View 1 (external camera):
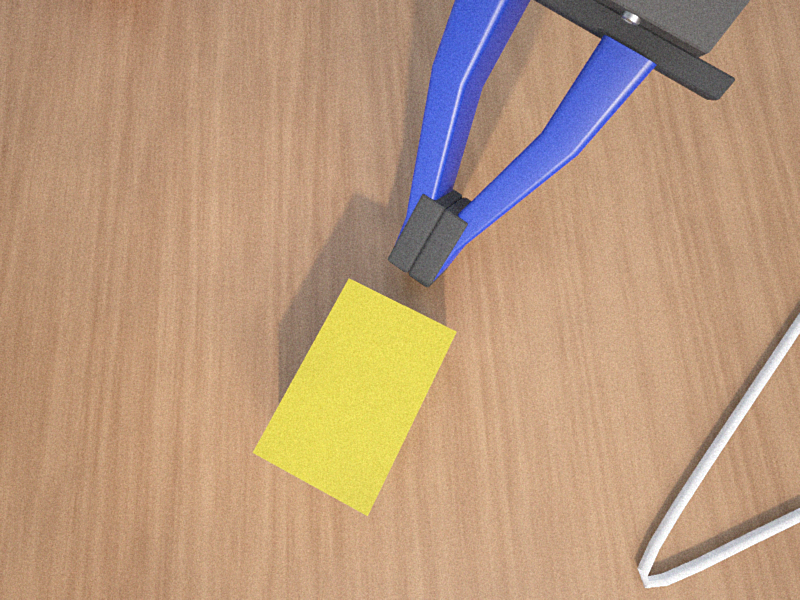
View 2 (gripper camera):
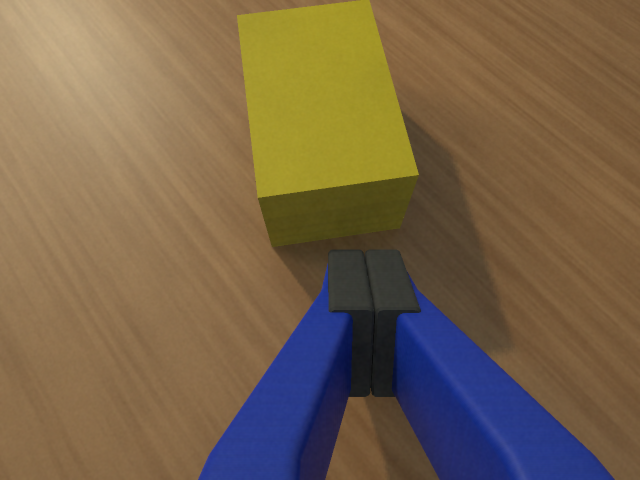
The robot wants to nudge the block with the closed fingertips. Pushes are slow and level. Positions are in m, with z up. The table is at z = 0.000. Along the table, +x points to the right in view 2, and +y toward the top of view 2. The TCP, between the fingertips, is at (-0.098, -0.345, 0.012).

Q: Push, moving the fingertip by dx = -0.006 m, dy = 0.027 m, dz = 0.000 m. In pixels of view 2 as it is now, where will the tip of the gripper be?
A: (340, 200)

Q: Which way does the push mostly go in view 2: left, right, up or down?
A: up

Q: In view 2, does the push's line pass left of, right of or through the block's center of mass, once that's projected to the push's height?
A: Through it

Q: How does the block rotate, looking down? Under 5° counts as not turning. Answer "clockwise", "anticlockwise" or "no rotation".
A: no rotation
